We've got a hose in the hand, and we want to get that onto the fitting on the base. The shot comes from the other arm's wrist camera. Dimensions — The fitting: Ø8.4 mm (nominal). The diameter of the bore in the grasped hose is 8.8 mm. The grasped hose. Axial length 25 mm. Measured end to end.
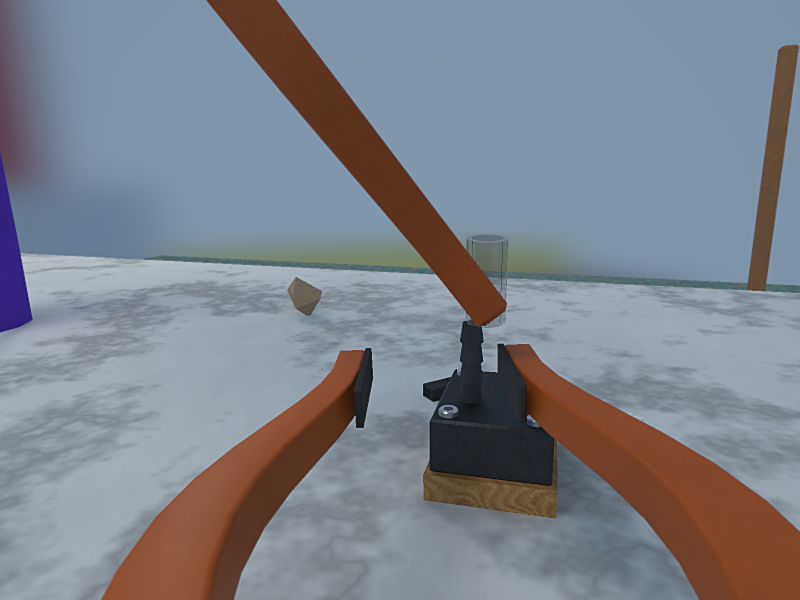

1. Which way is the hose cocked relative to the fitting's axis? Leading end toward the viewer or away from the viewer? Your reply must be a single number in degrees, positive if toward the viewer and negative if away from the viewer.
-5
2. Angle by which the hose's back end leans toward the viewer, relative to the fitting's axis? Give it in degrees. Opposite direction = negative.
5
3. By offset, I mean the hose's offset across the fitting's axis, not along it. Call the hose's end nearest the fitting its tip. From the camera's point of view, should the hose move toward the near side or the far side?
Toward the far side.
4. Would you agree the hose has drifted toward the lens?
Yes
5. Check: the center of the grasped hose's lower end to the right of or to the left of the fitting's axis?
right
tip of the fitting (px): (472, 322)
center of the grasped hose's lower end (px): (485, 321)
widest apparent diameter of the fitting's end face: 19 px
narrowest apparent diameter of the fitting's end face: 5 px
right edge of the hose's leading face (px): (505, 321)
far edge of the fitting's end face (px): (472, 320)
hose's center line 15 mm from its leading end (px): (486, 272)
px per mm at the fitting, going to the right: 2.9
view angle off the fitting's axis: 74°
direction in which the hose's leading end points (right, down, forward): [0.02, 0.95, 0.32]
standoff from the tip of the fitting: 7.6 mm
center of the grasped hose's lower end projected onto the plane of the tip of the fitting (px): (484, 345)
